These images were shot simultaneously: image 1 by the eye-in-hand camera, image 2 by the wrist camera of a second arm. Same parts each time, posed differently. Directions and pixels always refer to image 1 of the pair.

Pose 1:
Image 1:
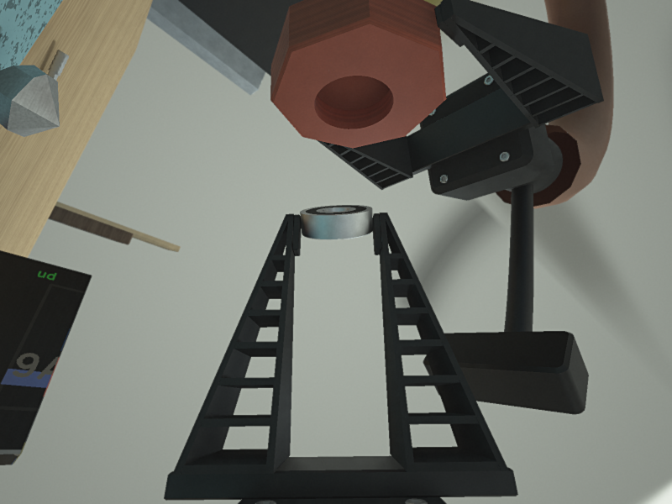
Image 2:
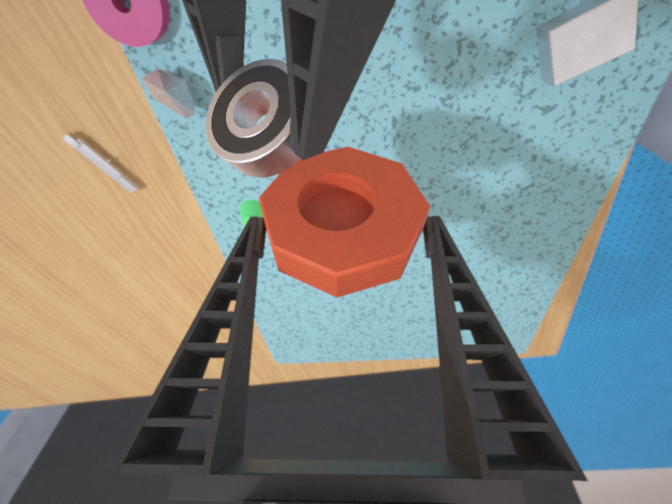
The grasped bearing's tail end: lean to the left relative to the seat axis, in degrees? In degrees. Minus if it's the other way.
-1

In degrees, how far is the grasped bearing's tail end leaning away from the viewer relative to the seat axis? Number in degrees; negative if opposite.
+29

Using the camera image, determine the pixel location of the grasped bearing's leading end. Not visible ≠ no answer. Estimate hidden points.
[336, 209]

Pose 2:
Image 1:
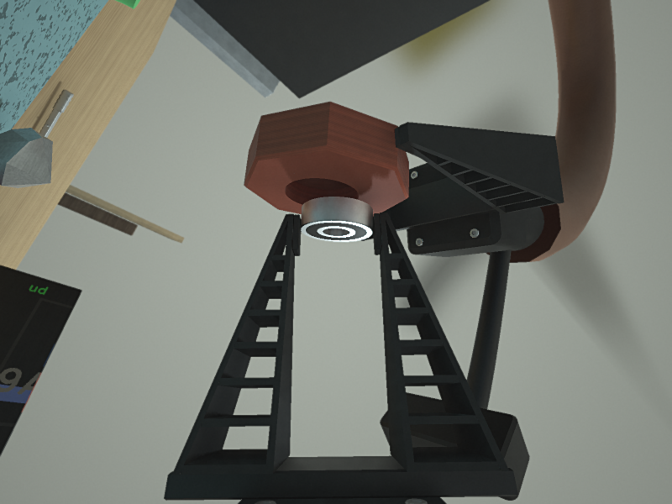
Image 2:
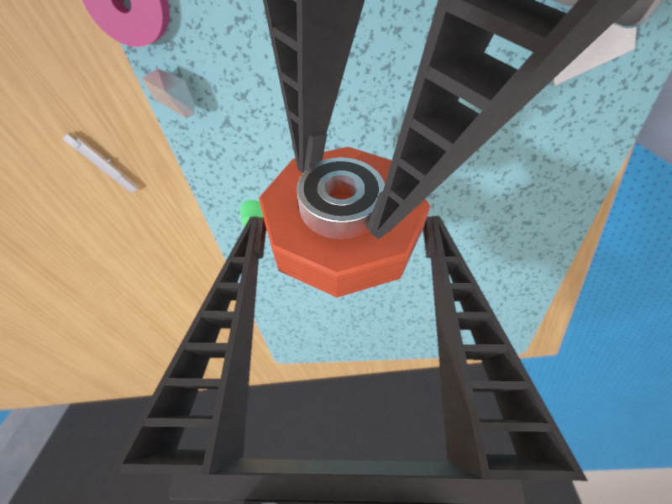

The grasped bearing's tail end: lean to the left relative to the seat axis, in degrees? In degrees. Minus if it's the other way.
-1

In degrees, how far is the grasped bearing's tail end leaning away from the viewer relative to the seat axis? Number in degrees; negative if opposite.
0

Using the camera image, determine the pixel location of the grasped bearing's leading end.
[337, 210]

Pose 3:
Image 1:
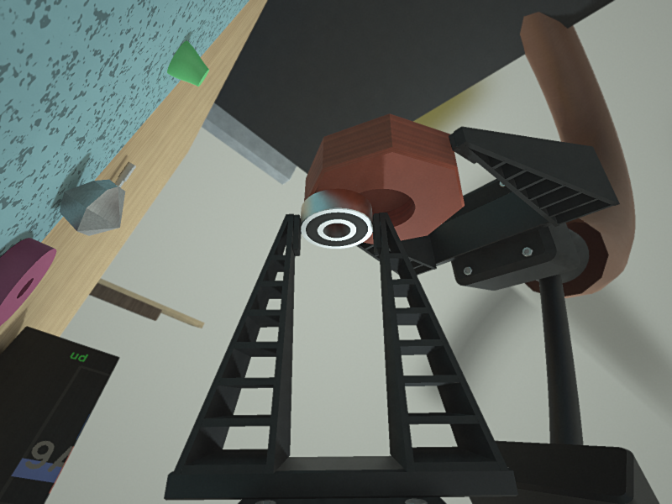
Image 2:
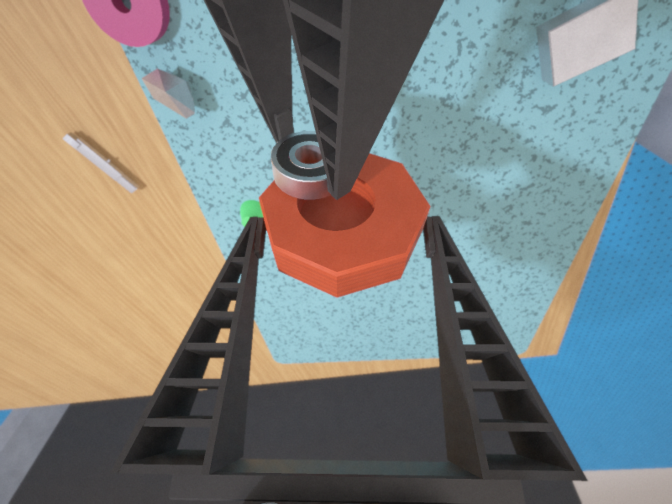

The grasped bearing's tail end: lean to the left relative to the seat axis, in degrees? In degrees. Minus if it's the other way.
-2

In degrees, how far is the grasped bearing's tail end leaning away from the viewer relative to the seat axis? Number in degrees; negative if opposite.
-2

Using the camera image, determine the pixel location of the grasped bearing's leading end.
[336, 212]

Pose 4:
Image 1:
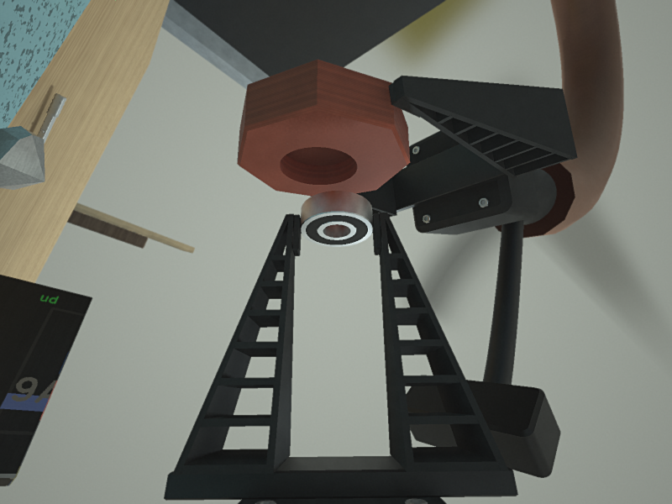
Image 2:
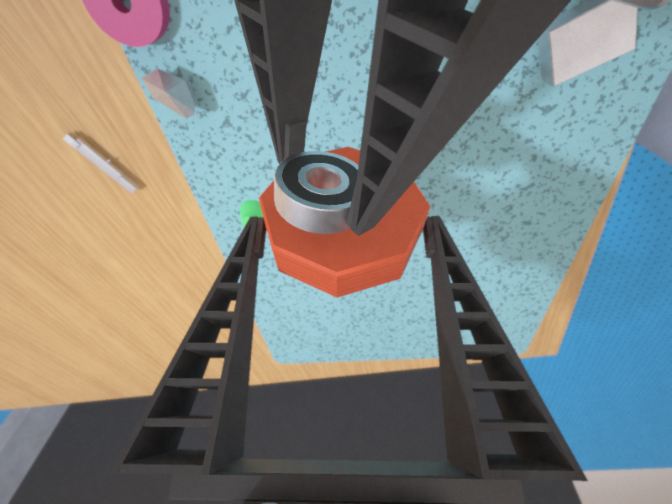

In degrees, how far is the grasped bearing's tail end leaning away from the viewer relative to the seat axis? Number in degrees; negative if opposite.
-12

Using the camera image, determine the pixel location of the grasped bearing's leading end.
[336, 211]
